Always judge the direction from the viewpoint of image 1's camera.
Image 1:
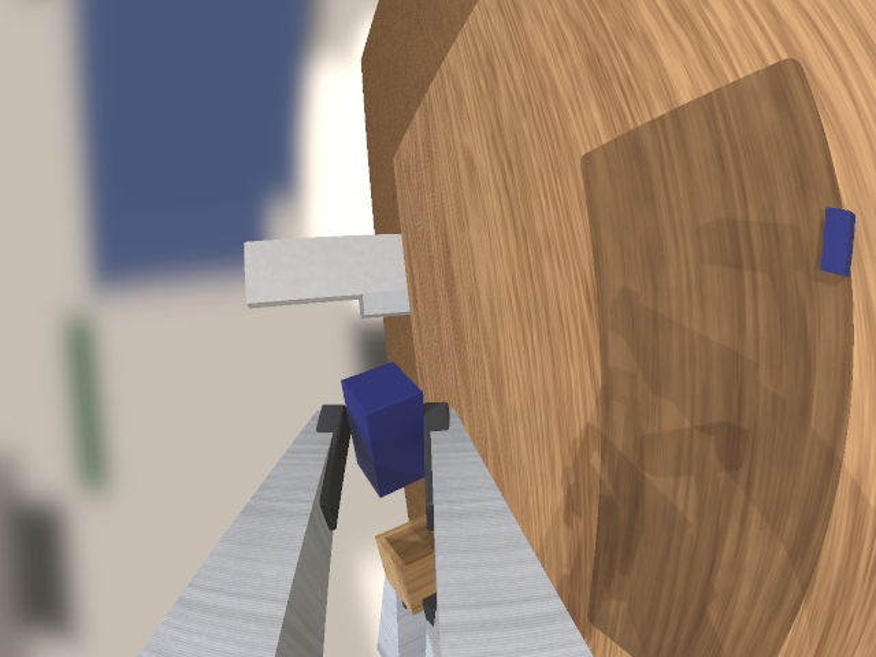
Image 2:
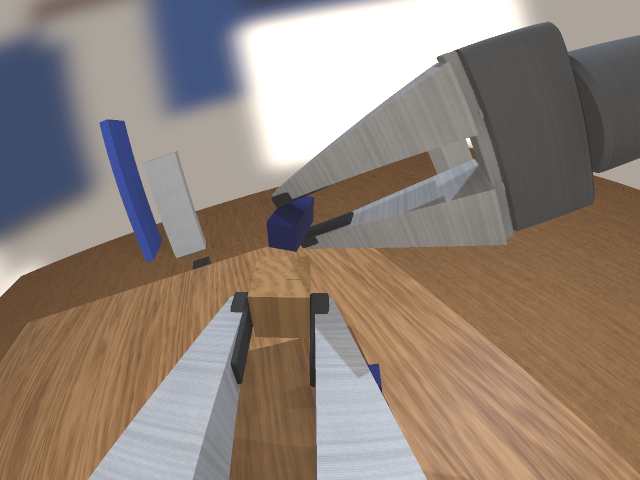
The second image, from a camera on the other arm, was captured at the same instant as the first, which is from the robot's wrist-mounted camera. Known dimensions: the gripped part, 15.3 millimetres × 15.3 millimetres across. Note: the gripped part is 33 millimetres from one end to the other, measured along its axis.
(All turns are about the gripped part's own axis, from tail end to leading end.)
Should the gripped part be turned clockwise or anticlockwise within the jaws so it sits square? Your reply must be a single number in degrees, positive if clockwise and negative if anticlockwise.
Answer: 31
